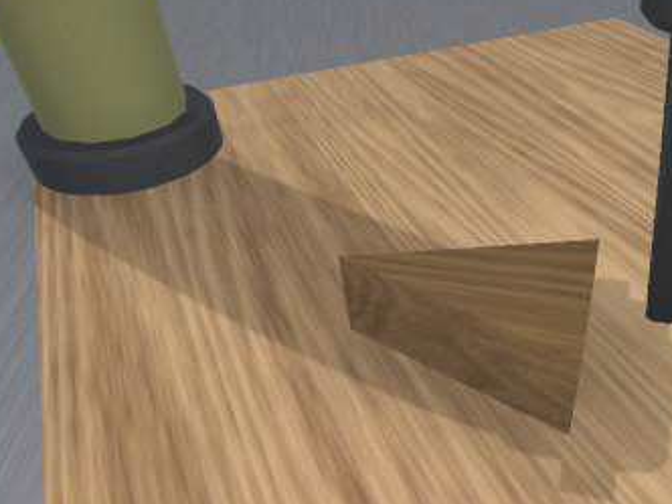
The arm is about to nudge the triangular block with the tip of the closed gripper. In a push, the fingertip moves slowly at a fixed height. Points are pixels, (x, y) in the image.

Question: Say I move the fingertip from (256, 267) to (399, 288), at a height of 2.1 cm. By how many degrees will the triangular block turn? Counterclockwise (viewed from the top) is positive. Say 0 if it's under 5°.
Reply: 0
